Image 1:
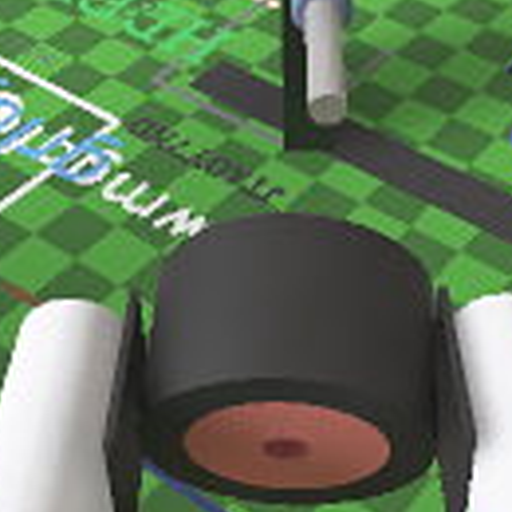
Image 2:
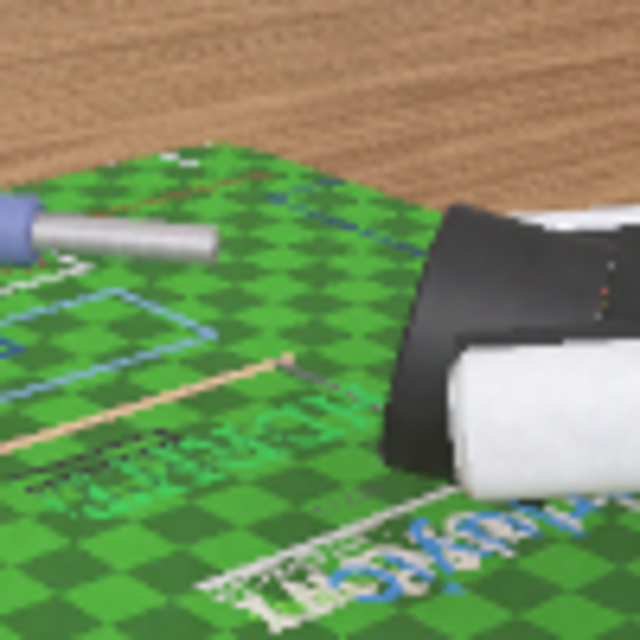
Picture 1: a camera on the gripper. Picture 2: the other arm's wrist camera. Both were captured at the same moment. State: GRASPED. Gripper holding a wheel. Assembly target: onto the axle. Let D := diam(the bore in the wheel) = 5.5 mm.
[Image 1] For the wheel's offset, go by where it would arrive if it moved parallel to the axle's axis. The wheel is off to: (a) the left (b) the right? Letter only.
a
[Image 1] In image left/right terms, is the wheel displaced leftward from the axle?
Yes
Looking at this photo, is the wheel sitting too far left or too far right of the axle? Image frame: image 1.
It's sitting too far left.
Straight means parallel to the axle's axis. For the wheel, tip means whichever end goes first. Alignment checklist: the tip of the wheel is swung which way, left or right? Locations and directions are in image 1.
right
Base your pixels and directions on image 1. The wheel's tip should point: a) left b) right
a
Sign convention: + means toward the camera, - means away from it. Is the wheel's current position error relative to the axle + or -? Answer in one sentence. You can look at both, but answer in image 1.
The error is -.
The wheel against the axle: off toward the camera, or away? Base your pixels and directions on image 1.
away
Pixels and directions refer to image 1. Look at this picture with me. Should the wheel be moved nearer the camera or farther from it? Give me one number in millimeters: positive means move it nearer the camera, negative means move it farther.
+7 mm
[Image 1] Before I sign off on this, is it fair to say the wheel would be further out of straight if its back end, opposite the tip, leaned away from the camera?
Yes
